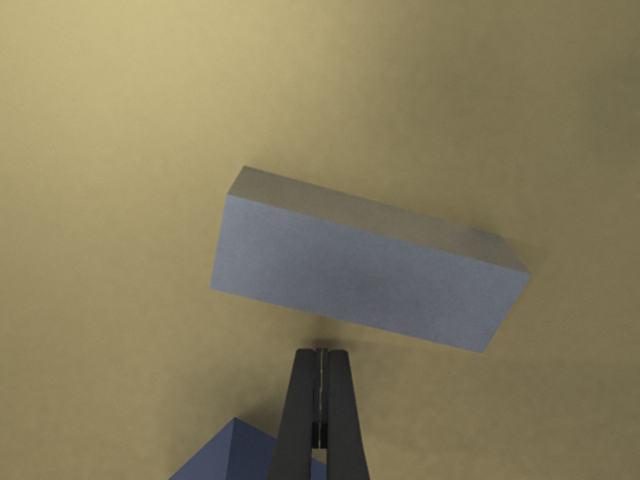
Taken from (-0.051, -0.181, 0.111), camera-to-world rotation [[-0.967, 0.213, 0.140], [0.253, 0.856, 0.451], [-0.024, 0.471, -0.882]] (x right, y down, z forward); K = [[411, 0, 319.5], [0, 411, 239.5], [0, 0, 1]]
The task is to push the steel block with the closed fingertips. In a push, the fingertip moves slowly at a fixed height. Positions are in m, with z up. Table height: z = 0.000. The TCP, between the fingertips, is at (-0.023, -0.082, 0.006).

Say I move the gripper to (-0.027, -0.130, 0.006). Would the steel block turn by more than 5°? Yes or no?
Yes

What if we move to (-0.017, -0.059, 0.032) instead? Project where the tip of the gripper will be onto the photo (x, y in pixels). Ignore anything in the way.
(318, 476)
